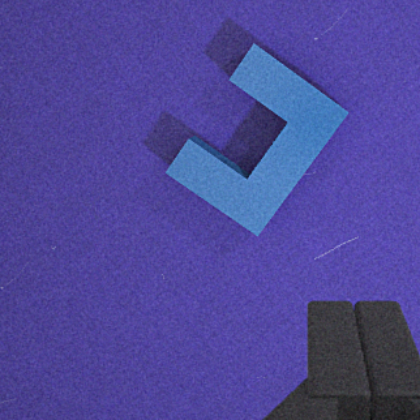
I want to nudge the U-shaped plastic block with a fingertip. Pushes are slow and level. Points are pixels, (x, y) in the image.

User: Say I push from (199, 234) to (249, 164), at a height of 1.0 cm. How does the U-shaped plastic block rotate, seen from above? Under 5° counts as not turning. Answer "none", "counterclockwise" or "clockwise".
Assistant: none
